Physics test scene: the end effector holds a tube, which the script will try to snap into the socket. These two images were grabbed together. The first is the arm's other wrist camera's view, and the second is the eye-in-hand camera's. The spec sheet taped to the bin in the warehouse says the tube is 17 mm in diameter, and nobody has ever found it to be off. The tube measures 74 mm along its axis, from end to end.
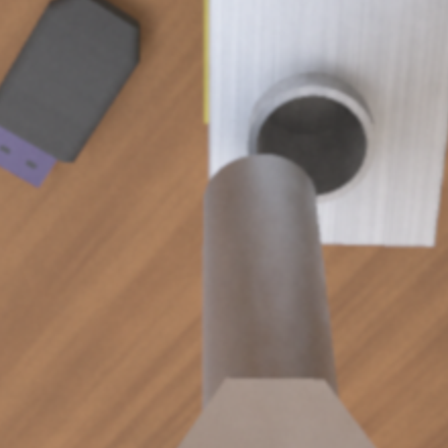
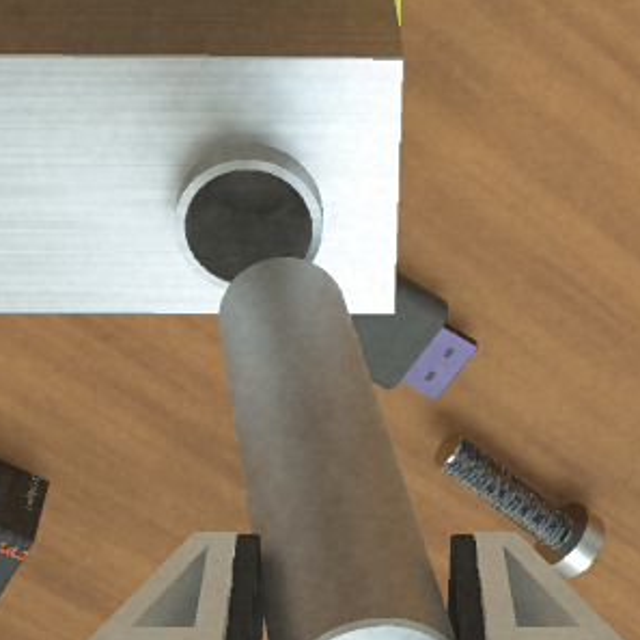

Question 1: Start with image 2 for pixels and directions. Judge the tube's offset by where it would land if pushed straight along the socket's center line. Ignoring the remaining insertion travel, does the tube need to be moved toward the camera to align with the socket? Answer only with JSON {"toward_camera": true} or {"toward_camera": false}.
{"toward_camera": true}
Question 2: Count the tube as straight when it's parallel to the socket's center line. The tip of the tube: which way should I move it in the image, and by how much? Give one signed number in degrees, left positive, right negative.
-7°
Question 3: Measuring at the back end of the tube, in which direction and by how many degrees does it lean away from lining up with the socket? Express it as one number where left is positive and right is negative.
-7°
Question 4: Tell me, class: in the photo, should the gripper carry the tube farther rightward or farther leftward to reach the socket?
It should carry it farther leftward.
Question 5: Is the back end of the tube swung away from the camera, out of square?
No
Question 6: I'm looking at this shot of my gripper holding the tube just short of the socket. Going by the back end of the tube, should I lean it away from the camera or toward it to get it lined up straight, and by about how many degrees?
Away from the camera, 3°
